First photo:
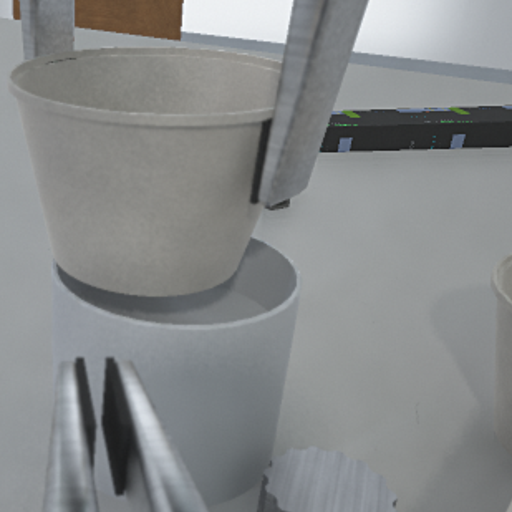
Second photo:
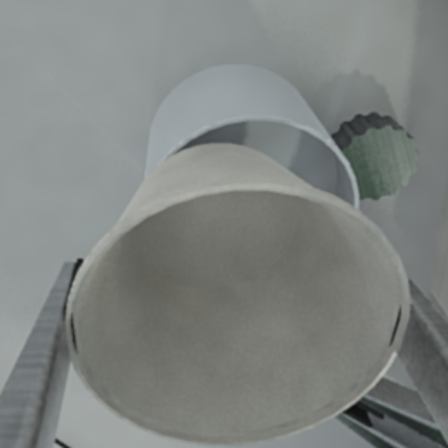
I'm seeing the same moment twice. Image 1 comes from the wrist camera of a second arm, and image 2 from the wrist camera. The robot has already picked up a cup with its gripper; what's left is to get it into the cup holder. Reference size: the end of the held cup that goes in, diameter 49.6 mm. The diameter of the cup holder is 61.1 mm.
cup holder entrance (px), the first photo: (173, 265)
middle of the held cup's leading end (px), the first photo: (143, 251)
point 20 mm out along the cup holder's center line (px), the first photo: (178, 193)
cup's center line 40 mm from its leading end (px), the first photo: (156, 103)
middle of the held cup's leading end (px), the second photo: (215, 222)
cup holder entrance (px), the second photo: (249, 220)
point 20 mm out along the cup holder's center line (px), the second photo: (259, 259)
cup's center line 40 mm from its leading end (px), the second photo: (233, 314)
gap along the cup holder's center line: 0.8 mm
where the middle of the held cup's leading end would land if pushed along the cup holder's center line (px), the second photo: (215, 220)
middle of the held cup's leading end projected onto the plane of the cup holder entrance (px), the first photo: (143, 254)
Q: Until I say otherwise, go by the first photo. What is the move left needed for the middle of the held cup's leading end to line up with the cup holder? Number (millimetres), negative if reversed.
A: -7.9
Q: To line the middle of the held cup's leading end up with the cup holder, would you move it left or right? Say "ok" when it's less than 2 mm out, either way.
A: right
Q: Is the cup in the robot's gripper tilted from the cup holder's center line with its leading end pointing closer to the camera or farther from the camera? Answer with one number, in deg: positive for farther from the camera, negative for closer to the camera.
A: +1
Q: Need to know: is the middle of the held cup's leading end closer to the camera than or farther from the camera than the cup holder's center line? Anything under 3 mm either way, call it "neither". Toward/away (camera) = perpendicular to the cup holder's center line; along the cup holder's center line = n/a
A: farther
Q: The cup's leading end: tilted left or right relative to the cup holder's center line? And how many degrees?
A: left, 1°
